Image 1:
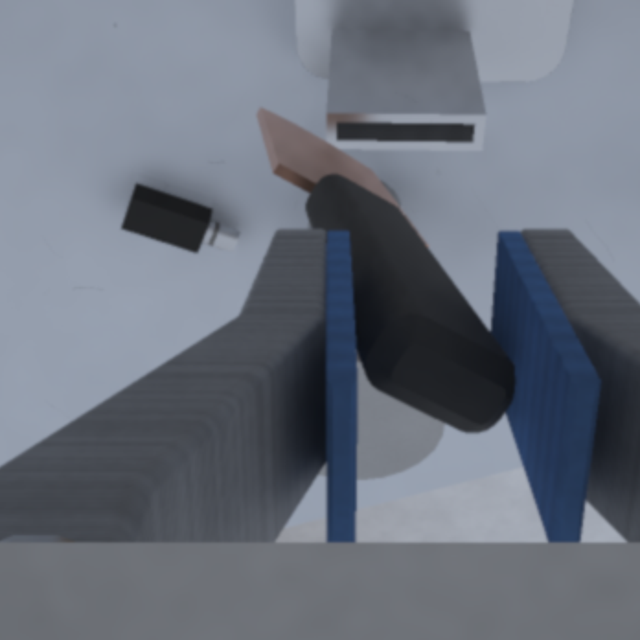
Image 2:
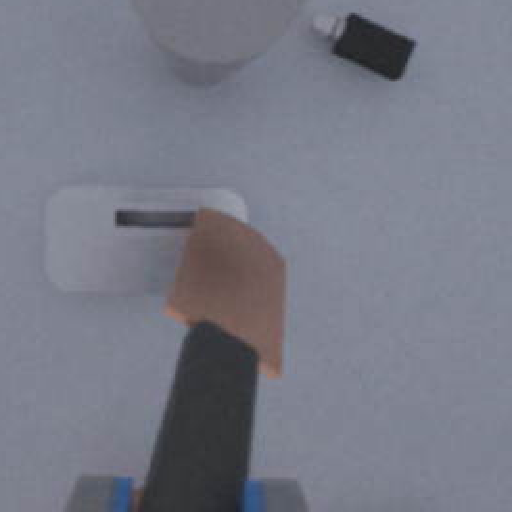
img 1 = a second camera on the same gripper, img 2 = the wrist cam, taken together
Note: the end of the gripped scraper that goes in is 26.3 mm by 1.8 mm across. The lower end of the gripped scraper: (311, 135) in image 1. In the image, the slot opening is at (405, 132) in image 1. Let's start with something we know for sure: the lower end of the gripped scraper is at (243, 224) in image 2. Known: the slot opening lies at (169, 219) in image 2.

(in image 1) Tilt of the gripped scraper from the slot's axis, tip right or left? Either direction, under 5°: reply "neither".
left

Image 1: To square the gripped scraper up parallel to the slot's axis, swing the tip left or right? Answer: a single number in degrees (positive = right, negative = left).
9

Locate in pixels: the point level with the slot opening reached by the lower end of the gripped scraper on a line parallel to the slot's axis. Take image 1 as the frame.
(311, 127)

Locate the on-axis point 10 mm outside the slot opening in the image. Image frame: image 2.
(169, 220)

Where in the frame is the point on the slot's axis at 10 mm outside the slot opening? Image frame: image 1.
(406, 158)

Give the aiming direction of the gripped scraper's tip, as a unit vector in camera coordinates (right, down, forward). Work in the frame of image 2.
[0.14, -0.46, 0.88]

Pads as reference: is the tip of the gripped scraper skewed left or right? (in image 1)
left

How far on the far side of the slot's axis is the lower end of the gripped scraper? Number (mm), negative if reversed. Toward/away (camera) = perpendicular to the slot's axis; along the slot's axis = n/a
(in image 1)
-0.9

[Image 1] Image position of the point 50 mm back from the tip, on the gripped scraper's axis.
(344, 195)

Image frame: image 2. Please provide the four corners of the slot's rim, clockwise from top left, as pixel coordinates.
(114, 210), (223, 211), (223, 228), (114, 227)

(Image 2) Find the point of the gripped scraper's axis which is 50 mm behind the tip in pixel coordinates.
(226, 320)

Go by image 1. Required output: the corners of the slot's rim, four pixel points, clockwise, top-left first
(336, 122), (475, 123), (473, 142), (336, 140)

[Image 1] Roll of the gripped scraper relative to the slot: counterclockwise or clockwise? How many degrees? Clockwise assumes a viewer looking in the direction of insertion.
clockwise, 32°

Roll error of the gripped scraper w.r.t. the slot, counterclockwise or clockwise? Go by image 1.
clockwise

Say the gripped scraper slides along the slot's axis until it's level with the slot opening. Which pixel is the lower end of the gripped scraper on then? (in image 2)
(242, 223)

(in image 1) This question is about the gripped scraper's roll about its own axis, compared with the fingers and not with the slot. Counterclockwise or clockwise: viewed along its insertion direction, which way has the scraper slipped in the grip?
It has slipped clockwise in the grip.

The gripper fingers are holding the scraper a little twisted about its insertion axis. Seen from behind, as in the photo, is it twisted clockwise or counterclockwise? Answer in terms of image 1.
Clockwise

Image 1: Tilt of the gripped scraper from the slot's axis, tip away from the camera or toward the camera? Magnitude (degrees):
away, 21°

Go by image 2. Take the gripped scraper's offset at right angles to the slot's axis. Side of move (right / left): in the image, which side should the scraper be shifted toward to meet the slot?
Left
